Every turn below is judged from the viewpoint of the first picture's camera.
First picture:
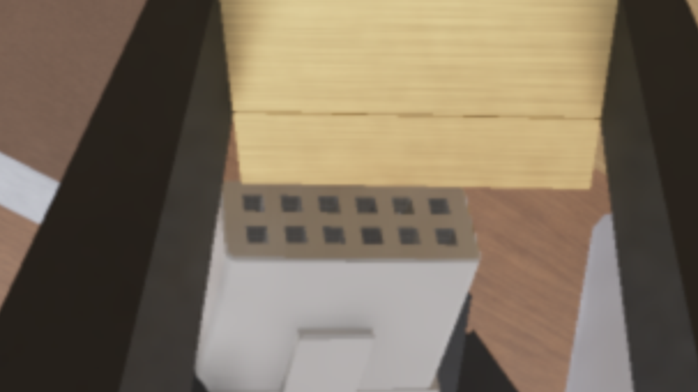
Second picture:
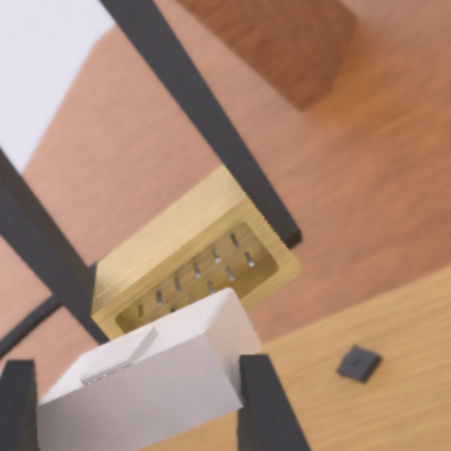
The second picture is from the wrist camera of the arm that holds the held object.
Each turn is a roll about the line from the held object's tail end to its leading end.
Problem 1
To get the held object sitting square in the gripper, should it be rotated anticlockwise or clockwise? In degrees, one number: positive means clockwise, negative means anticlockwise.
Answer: -28

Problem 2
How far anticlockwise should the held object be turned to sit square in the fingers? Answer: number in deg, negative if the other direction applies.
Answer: 28
